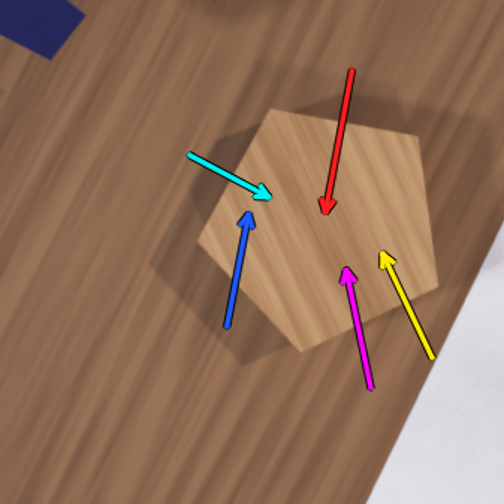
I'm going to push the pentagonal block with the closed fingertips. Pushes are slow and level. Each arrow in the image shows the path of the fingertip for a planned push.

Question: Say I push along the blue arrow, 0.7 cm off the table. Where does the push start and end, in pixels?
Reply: From (226, 326) to (248, 214)

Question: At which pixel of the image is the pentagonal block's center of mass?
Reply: (325, 223)

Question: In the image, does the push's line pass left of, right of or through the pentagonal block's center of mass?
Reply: Left of it

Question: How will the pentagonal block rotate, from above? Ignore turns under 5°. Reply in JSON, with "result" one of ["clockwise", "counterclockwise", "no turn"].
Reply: {"result": "clockwise"}
